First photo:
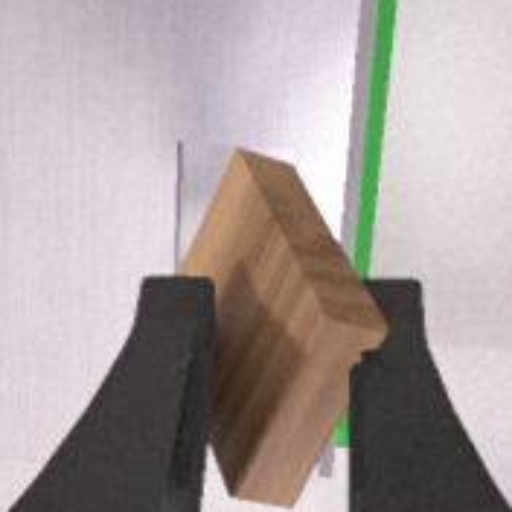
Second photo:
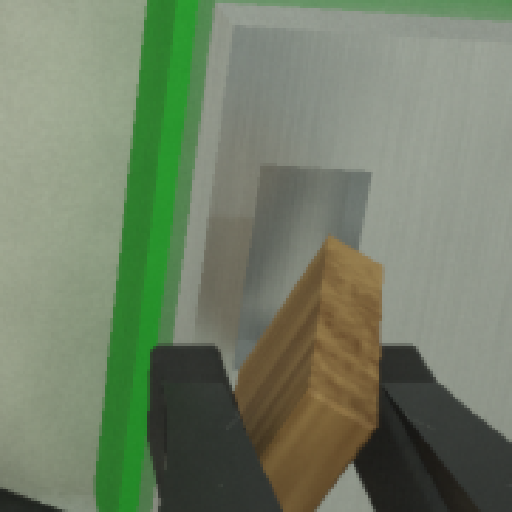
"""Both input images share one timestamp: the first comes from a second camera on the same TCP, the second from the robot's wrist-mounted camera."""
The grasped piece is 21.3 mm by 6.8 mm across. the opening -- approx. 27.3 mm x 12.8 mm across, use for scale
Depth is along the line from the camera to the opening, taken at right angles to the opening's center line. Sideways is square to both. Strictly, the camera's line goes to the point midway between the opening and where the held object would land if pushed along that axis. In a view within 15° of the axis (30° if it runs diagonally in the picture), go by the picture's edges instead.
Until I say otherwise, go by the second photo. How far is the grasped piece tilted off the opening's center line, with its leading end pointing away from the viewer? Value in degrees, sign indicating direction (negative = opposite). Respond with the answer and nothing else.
8.4

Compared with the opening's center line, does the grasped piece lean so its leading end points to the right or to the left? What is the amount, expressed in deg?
Right, 14.9 degrees

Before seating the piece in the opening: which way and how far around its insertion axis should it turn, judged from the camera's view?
counterclockwise 21.4°

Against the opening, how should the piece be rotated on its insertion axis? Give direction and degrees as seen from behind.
Anticlockwise 21.4°

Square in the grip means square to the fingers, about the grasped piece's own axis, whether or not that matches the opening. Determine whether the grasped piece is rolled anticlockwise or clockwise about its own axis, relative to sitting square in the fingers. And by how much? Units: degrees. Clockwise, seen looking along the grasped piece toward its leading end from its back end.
Clockwise, 25.5 degrees

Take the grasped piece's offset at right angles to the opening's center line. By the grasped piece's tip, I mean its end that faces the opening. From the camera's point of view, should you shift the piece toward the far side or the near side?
The near side

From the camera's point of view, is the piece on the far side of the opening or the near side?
The far side
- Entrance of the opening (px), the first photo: (232, 255)
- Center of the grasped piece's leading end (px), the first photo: (224, 237)
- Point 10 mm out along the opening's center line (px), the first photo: (226, 303)
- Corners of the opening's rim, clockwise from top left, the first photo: (178, 141), (297, 150), (282, 360), (171, 352)
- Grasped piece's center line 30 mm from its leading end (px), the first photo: (299, 396)
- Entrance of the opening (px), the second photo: (300, 273)
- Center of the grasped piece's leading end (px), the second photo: (309, 318)
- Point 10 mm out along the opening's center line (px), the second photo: (320, 317)
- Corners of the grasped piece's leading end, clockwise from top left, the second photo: (329, 233), (383, 264), (290, 398), (239, 368)
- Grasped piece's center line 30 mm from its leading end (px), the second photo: (287, 470)
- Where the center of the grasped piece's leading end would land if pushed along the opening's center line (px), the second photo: (302, 304)
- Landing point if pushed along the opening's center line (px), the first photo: (226, 222)
